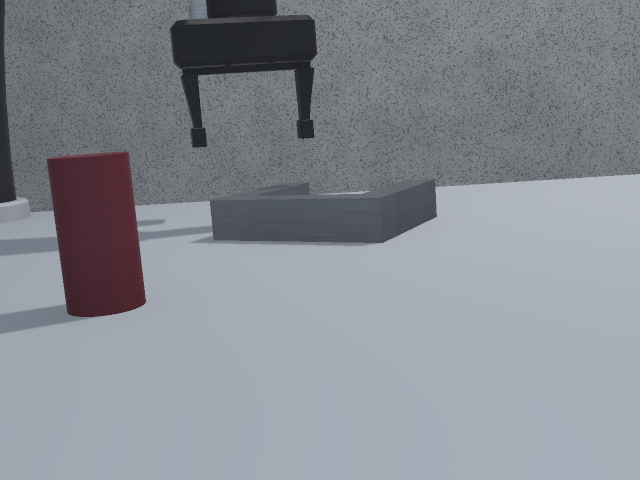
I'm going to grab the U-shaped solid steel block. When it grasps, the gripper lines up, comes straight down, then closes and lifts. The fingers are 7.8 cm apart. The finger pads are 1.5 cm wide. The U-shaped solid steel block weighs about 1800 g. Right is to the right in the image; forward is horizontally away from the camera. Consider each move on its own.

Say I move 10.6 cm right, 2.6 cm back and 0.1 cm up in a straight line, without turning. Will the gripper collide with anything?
No.

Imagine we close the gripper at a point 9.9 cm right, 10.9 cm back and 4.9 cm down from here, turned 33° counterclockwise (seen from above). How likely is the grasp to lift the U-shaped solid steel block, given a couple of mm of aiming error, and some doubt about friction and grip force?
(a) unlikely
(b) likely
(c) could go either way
a

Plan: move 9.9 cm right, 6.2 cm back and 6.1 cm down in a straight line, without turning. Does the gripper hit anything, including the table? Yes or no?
Yes
